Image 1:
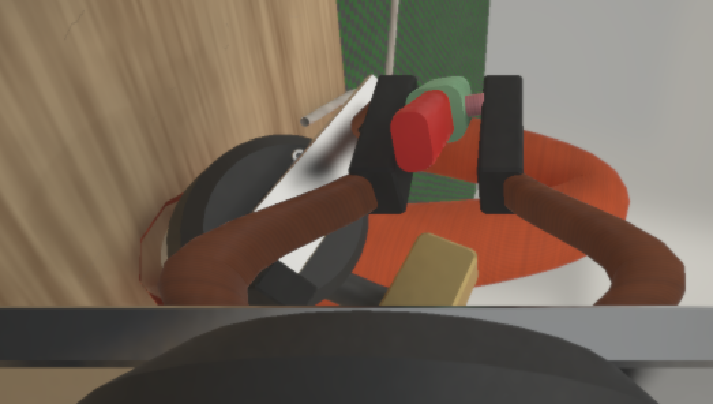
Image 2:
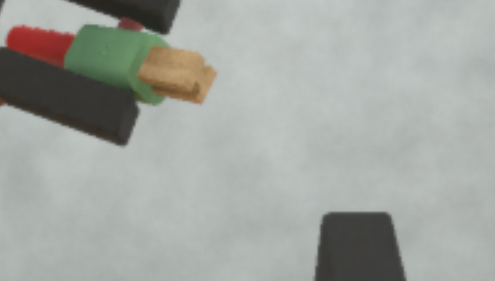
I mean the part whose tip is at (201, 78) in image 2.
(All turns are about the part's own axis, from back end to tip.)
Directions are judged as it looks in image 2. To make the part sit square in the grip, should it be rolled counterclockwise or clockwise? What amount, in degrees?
9 deg counterclockwise
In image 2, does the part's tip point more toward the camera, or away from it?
toward
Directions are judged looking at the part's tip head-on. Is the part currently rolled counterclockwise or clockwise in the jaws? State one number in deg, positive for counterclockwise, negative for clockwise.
-9
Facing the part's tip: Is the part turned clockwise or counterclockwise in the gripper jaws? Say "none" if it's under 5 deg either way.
clockwise
